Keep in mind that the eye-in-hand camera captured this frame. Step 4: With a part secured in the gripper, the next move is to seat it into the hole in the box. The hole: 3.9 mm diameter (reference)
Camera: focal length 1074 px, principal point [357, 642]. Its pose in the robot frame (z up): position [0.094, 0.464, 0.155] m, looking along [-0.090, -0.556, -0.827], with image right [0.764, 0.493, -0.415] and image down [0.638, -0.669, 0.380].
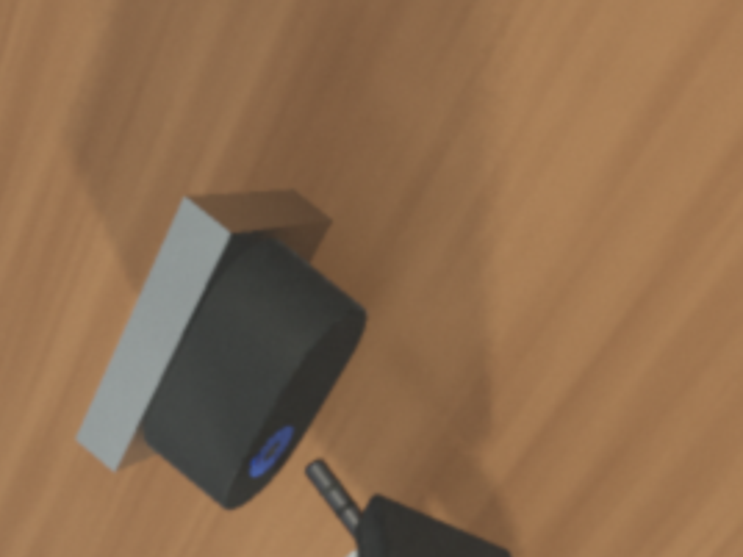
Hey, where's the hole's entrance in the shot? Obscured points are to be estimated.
[271, 451]
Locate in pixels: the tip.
[311, 463]
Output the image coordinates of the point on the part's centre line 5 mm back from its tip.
[332, 490]
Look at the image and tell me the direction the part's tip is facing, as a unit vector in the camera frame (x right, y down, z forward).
[-0.60, -0.80, -0.05]
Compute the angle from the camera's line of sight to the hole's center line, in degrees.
75°
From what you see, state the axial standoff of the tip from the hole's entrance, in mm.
6 mm
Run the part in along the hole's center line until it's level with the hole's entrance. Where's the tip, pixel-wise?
[280, 437]
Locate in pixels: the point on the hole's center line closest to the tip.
[302, 476]
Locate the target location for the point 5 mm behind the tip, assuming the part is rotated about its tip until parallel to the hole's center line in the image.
[337, 484]
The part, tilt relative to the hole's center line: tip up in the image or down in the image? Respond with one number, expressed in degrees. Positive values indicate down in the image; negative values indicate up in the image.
-14
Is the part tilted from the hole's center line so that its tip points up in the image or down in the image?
Up
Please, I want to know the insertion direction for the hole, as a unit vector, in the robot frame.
[-1.00, 0.00, 0.00]
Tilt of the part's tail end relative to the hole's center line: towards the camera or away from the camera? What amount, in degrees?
Unclear from this view: probably between 13° towards and 16° away. I'd look again from closer, or from another side.
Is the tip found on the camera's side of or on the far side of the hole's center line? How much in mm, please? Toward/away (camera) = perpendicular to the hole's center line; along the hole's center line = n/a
Camera's side, 1 mm
